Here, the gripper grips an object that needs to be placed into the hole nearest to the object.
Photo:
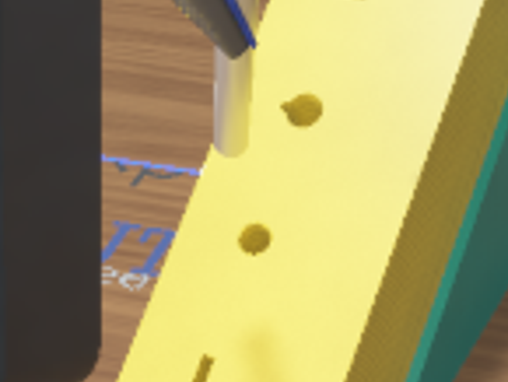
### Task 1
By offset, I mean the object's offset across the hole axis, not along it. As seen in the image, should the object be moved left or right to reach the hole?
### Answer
Left
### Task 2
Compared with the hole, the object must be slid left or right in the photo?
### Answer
Left
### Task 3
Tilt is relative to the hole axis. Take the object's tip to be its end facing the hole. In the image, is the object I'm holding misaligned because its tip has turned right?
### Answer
No
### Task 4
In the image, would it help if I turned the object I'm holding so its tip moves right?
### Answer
Yes
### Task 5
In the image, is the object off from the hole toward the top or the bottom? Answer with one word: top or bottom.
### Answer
top
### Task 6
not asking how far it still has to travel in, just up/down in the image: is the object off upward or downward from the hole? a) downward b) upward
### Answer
b
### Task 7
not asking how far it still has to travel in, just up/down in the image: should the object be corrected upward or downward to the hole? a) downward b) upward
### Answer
a
